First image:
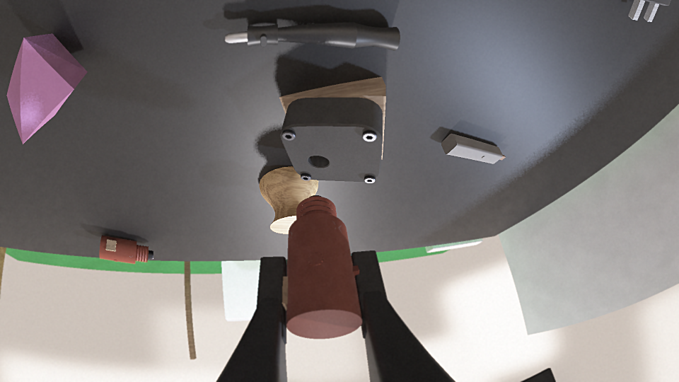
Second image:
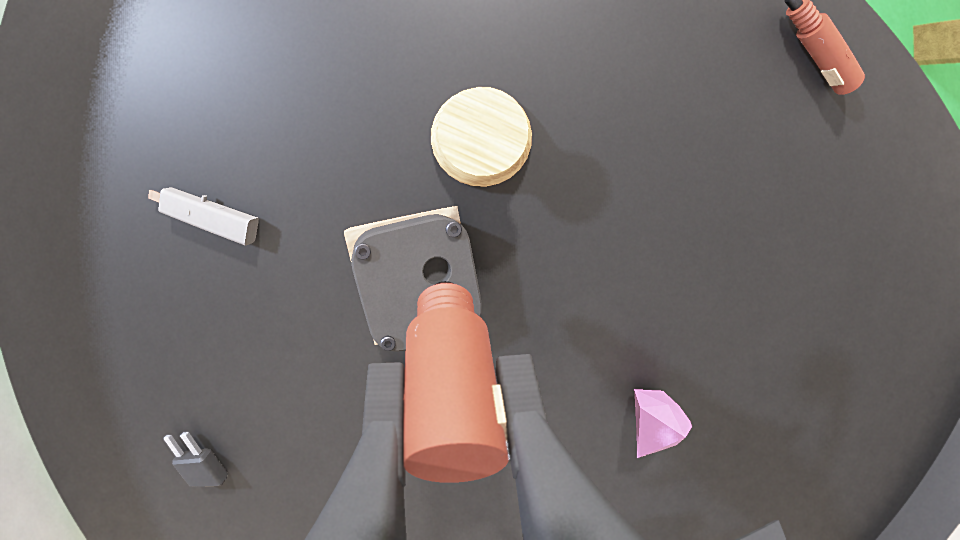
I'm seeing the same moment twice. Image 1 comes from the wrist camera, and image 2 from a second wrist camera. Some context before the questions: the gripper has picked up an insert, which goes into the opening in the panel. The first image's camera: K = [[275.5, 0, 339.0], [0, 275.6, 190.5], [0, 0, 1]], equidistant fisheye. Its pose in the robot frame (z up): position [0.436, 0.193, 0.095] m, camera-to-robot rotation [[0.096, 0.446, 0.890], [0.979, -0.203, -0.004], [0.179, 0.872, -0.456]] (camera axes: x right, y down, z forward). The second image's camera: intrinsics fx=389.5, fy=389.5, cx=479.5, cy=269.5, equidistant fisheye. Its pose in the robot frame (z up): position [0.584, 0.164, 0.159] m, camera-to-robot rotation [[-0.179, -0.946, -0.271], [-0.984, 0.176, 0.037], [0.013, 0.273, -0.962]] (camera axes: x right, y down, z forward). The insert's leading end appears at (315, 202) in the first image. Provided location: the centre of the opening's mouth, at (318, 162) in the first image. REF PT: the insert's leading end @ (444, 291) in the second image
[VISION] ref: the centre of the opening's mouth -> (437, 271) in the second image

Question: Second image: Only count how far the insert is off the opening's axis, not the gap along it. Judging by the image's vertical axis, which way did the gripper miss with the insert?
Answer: Down
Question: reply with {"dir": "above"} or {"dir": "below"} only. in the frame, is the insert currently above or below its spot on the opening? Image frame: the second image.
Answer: {"dir": "below"}
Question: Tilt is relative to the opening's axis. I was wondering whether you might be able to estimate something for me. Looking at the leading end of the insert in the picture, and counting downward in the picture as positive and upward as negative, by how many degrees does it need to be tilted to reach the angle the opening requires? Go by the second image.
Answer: +26°
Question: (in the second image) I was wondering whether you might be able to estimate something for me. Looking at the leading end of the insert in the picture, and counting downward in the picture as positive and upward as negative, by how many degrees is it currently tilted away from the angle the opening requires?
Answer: -26°
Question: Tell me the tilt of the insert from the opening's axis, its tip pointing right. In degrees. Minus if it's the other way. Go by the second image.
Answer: 9
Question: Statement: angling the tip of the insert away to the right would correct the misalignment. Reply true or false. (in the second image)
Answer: false
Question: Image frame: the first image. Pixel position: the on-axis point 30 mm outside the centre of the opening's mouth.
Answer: (309, 219)
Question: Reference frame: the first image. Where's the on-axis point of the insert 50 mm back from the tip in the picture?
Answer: (322, 303)
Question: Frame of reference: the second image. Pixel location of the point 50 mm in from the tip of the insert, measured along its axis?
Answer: (454, 433)
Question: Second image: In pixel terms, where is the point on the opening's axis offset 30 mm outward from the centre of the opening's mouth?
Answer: (454, 293)
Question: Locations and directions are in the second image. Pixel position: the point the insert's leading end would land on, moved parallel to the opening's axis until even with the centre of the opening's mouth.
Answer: (433, 275)
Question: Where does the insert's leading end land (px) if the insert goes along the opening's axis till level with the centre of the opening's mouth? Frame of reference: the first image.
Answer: (321, 160)
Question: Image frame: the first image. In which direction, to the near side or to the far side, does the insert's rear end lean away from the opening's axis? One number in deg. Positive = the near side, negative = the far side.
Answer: 26
